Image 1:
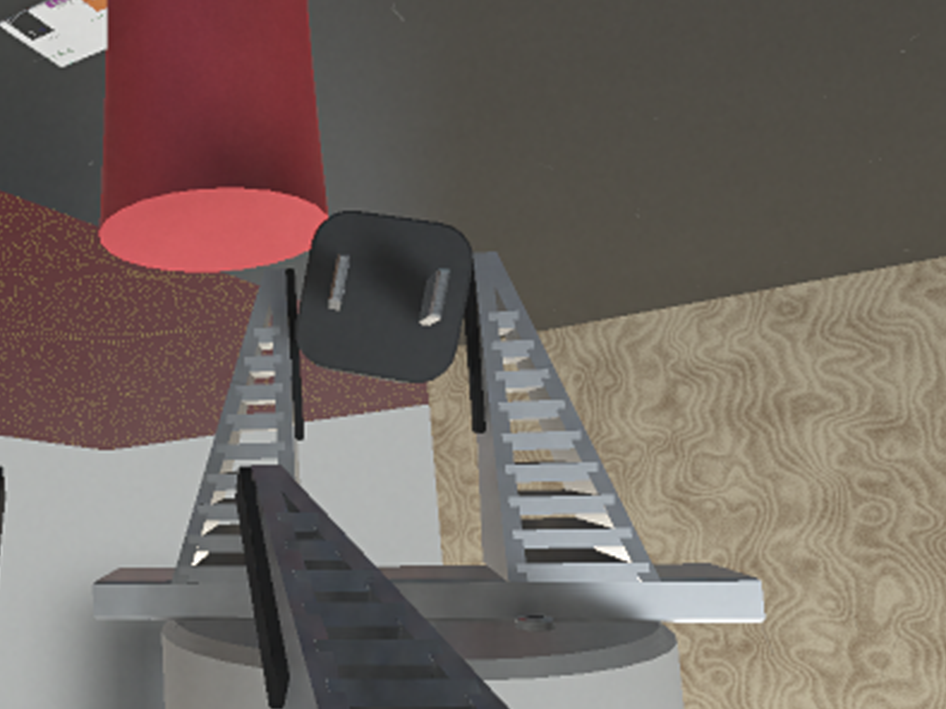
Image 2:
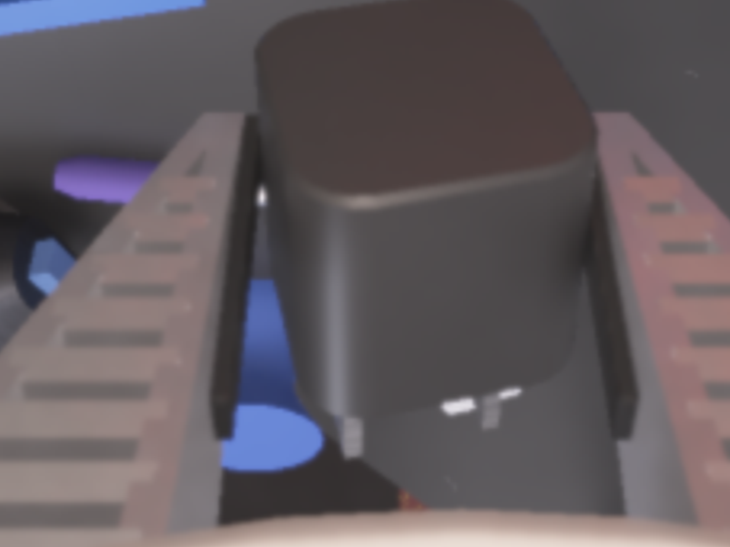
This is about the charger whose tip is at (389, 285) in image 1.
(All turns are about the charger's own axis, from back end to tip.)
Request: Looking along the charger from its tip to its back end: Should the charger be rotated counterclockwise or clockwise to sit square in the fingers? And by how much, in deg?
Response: Counterclockwise, 13.8°
